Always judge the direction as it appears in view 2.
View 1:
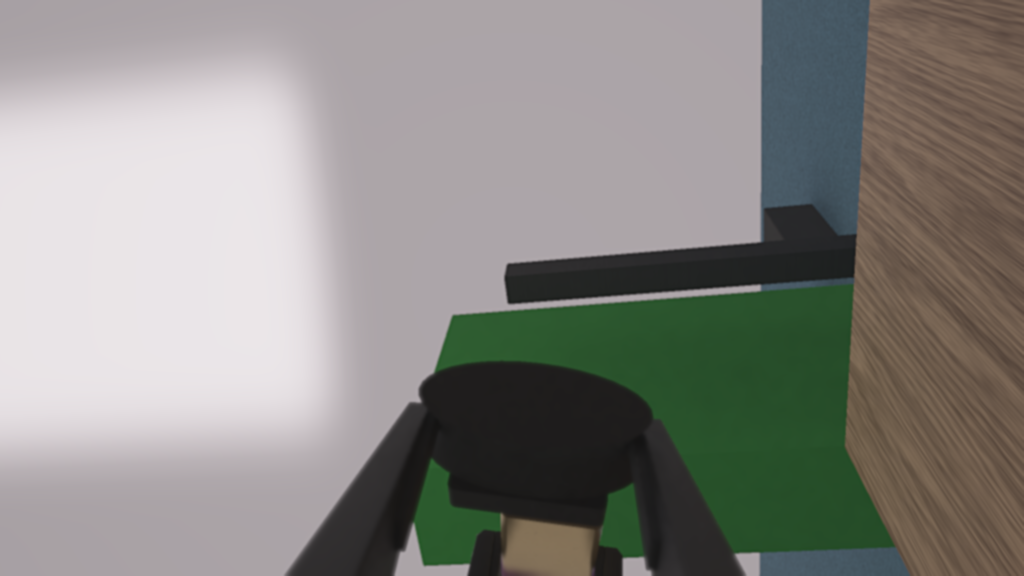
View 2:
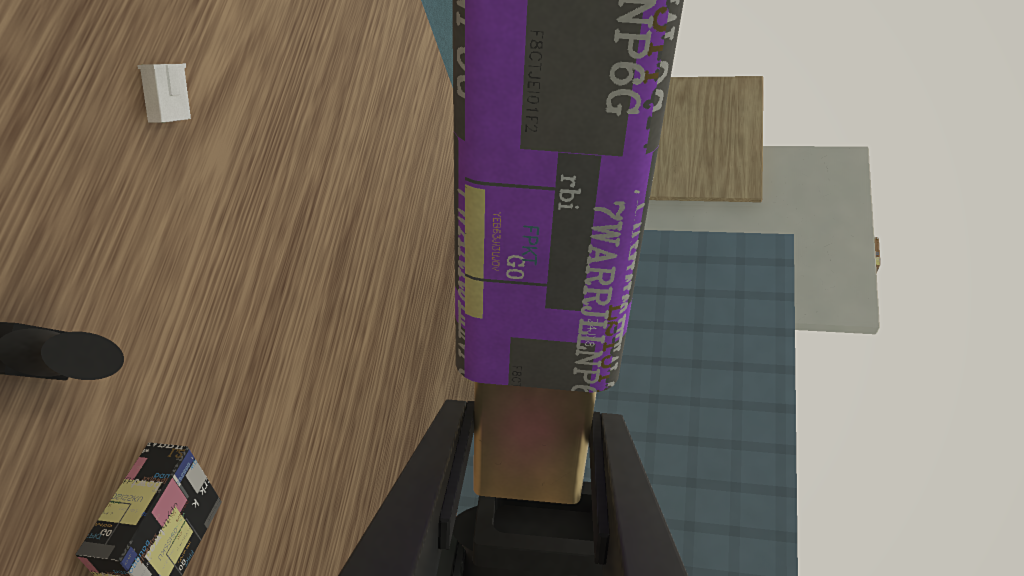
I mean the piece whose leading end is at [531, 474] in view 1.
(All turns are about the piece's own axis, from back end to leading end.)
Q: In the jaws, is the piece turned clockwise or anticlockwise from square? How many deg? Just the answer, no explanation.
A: 4° anticlockwise
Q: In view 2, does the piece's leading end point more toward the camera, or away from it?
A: toward
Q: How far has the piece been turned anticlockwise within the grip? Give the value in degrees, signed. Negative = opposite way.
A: 4
